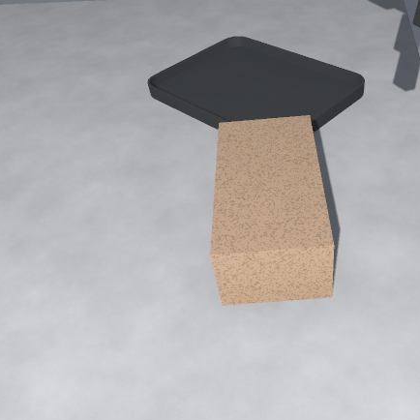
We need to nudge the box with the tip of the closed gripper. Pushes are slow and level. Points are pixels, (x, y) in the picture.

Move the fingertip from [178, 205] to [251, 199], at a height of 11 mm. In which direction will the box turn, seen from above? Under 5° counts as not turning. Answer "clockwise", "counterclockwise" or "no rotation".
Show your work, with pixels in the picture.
In the picture, it goes mostly right.
The center of mass is at [270, 201]. Projected to the push's height, it's at [271, 218].
The push's line passes above the center of mass.
Pushing right, above the center of mass, turns it clockwise.
Answer: clockwise
